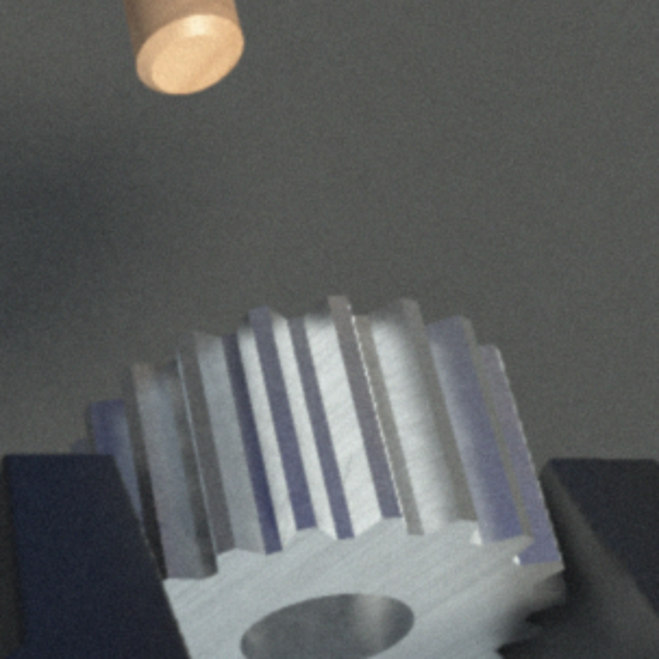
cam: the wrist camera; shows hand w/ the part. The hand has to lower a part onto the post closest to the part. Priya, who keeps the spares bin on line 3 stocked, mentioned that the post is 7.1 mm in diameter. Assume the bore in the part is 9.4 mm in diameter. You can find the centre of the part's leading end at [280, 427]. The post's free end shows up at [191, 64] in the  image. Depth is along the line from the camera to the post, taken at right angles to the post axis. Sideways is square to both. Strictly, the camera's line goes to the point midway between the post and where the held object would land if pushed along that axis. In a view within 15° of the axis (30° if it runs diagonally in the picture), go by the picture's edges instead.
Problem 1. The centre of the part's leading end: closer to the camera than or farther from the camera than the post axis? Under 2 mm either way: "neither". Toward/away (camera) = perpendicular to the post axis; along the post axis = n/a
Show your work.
Leading end at [280, 427], post at [191, 64]
Gap along the axis ≈ 29.8 mm
Pushed straight on, it lands at [199, 69]
Its miss has a component of 6.6 px farther from the camera
Scale that way ≈ 10.29 px/mm
Offset = 6.6 / 10.29 = 0.6 mm
Final answer: neither
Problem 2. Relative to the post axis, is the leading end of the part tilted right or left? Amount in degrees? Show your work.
Leading end at [280, 427]
10 mm back along its center line: [311, 569]
If it were straight, that would be at [312, 569]
The difference has a component of 0.7 px left
At about 18.55 px/mm, that's 0.7 / 18.55 = 0.0 mm
Its tail end leans asin(0.0 / 10) = 0° that way
Final answer: 0 degrees
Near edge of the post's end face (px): [185, 37]
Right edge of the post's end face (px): [231, 51]
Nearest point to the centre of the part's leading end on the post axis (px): [271, 423]
